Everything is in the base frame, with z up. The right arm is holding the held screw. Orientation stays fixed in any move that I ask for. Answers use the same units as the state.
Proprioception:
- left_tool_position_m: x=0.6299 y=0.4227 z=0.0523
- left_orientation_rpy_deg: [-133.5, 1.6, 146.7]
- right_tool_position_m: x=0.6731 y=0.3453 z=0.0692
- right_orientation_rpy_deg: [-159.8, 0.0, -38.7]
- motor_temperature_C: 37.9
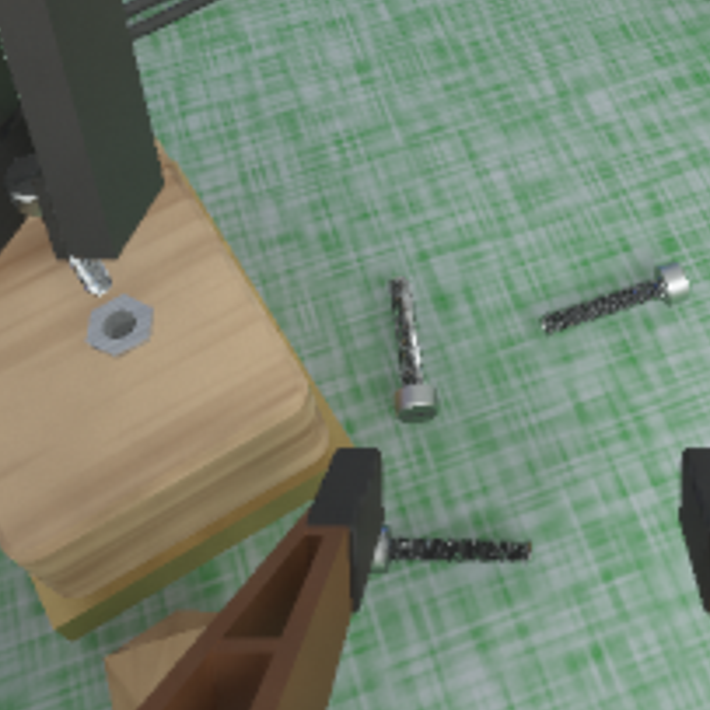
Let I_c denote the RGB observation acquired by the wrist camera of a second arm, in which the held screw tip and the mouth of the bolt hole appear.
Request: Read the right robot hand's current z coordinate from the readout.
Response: 0.0692 m

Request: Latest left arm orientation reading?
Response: [-133.5, 1.6, 146.7]

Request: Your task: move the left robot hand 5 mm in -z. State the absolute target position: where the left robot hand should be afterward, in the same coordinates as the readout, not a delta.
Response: x=0.6299 y=0.4227 z=0.0473
